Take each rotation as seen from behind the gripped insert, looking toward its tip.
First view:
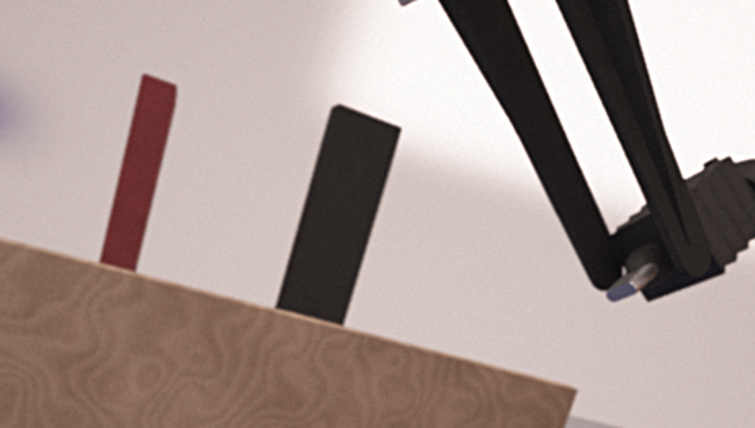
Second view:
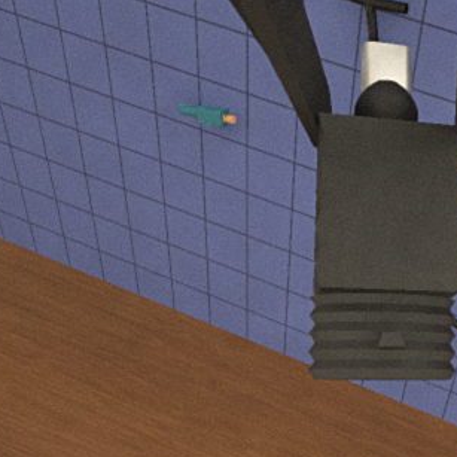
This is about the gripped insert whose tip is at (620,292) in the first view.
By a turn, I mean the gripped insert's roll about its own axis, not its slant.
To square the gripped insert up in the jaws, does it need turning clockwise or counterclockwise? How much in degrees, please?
11 deg counterclockwise
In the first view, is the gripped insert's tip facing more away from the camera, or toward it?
toward
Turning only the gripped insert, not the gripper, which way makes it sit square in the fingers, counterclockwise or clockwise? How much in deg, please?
11 deg counterclockwise
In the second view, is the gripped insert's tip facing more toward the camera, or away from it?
away
